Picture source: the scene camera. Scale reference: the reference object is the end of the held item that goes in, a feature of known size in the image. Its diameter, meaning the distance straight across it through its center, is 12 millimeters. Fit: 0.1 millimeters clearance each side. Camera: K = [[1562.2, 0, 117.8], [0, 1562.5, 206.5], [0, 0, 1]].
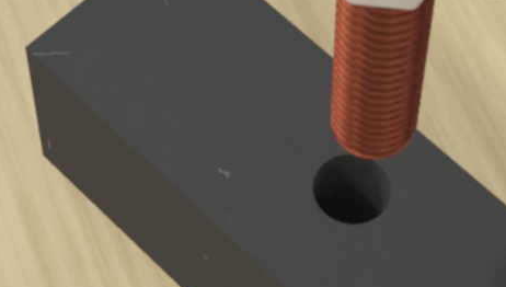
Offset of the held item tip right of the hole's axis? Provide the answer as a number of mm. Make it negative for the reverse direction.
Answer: +0.8
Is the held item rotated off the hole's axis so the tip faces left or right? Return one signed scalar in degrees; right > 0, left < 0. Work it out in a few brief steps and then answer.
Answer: Tip at (373, 123)
20 mm back along its center line: (380, 47)
If it were straight, that would be at (391, 48)
The difference has a component of 11.0 px left
At about 7.95 px/mm, that's 11.0 / 7.95 = 1.4 mm
Its tail end leans asin(1.4 / 20) = 4° that way, so its tip points right
Answer: +4
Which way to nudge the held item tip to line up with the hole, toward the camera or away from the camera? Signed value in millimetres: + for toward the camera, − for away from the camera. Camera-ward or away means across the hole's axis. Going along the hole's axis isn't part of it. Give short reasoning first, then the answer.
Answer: Tip at (373, 123), hole at (351, 188)
Gap along the axis ≈ 27.9 mm
Pushed straight in, it lands at (352, 209)
Its miss has a component of 19.8 px toward the camera
Scale that way ≈ 5.78 px/mm
Offset = 19.8 / 5.78 = 3.4 mm
Answer: -3.4
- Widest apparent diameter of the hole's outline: 79 px
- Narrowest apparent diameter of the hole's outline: 69 px
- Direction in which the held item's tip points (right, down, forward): [0.10, 0.43, 0.90]
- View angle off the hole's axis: 27°
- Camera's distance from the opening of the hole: 24.6 cm
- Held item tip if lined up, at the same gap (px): (372, 101)
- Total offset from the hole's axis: 3.5 mm
